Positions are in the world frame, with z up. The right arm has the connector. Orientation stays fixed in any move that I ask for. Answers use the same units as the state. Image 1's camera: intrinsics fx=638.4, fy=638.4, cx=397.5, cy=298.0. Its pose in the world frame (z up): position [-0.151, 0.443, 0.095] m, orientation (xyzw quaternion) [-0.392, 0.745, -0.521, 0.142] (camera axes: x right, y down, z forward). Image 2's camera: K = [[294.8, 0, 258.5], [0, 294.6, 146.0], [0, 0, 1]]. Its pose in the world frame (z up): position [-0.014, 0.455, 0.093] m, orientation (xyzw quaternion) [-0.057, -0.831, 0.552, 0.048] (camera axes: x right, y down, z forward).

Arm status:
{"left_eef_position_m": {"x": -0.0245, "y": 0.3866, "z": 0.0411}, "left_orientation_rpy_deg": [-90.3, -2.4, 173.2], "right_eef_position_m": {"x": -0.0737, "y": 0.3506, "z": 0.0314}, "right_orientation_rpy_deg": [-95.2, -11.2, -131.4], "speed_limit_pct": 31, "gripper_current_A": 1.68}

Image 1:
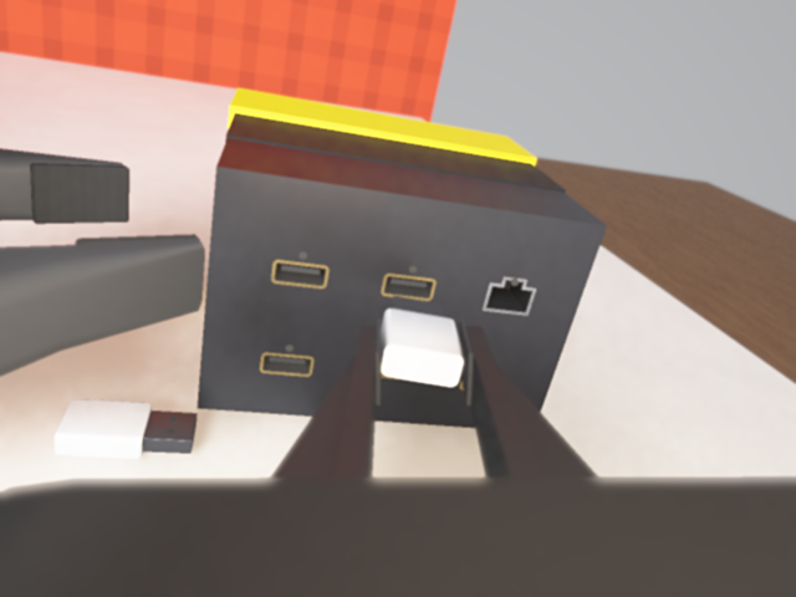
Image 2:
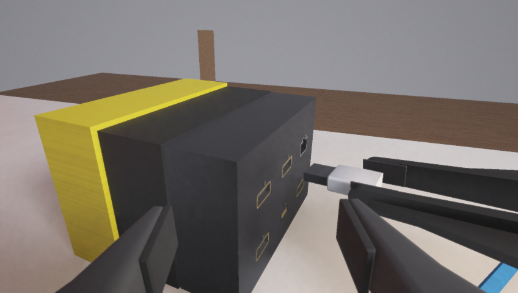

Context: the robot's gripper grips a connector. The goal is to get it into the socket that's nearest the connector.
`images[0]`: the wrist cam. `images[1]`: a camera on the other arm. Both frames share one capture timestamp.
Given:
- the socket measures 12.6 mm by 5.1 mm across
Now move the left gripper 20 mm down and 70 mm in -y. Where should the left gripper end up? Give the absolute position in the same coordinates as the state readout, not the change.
{"x": -0.0245, "y": 0.3166, "z": 0.0211}
